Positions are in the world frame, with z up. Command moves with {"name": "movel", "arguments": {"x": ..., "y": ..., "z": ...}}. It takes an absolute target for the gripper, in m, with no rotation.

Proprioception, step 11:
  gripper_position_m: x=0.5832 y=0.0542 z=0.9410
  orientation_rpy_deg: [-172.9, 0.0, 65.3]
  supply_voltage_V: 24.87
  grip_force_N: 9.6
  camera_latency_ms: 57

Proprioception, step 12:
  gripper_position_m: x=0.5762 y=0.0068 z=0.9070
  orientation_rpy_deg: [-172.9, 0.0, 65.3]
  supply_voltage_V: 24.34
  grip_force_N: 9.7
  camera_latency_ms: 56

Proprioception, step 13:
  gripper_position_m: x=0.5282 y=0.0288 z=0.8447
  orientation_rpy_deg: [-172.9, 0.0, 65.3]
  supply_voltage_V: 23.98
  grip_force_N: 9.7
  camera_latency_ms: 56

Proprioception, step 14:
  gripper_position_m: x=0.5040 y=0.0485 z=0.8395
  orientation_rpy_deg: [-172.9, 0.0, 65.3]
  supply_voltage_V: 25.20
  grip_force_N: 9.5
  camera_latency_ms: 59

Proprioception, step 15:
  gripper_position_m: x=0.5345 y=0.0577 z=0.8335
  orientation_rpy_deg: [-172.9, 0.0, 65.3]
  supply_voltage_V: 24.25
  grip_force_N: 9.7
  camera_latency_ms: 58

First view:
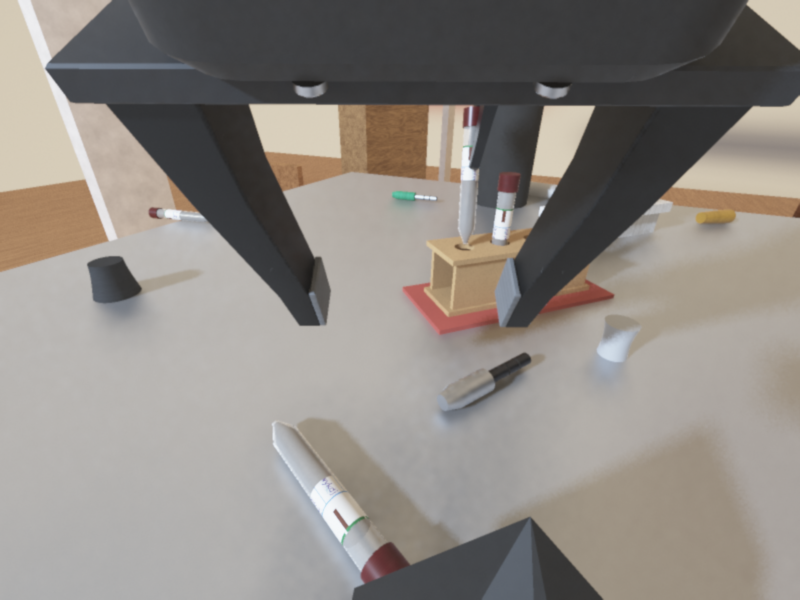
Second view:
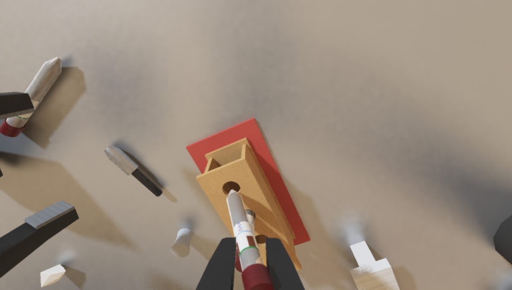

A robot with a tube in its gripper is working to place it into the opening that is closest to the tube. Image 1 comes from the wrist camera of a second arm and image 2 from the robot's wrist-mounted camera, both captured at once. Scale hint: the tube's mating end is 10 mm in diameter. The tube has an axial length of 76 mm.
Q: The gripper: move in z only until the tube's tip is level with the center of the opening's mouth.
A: {"name": "movel", "arguments": {"x": 0.5345, "y": 0.0577, "z": 0.8318}}
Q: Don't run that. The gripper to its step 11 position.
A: {"name": "movel", "arguments": {"x": 0.5832, "y": 0.0542, "z": 0.9410}}
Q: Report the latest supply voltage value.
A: 24.25 V
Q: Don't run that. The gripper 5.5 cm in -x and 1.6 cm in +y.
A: {"name": "movel", "arguments": {"x": 0.4795, "y": 0.0737, "z": 0.8335}}
